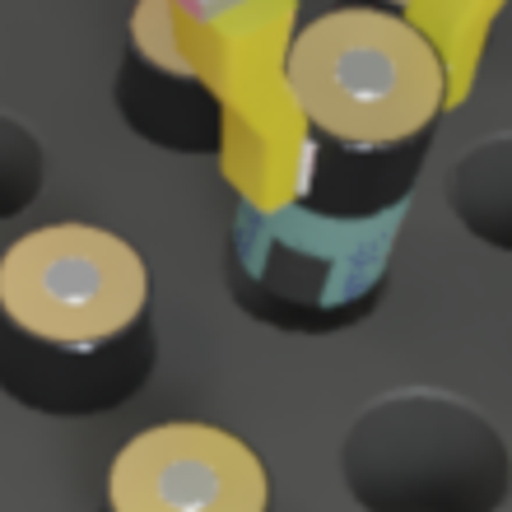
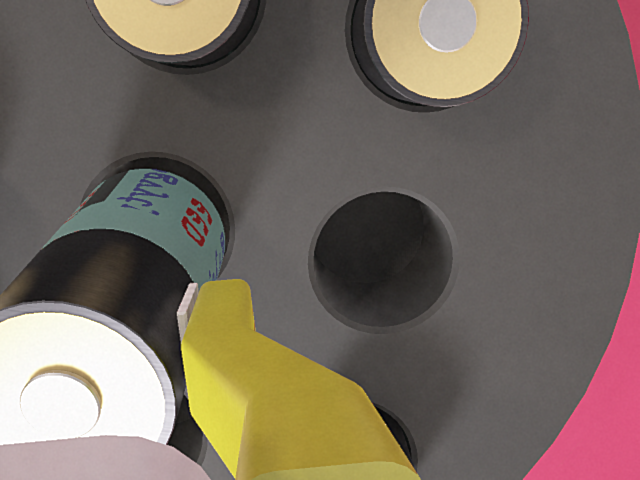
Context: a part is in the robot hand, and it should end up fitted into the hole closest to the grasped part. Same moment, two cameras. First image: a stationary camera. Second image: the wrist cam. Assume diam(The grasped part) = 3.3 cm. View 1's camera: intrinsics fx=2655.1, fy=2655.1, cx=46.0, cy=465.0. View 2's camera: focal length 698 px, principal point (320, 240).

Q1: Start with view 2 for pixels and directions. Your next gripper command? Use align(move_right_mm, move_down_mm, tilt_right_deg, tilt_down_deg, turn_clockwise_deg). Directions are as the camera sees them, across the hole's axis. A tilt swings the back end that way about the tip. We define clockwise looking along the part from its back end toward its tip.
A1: align(-0.7, 0.1, 2, -10, 0)
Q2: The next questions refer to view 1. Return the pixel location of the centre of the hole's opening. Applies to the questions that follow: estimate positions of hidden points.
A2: (304, 267)
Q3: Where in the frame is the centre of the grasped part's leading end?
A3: (311, 237)
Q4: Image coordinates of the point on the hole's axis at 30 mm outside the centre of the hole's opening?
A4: (318, 174)
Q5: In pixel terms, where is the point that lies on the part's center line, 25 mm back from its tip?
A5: (332, 175)
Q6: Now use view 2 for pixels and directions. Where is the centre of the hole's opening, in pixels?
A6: (156, 229)
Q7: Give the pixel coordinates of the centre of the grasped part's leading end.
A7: (152, 238)
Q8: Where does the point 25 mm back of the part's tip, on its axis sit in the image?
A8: (124, 289)
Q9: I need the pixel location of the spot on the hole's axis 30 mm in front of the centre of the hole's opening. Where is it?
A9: (128, 262)
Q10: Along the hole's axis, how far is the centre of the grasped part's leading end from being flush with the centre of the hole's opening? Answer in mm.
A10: 9.2 mm
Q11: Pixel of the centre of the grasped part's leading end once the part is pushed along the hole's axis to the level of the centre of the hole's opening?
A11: (159, 229)
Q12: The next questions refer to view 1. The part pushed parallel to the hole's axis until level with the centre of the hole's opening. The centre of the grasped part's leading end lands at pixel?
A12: (307, 265)
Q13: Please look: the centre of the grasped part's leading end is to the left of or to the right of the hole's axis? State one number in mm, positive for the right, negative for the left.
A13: +0.5
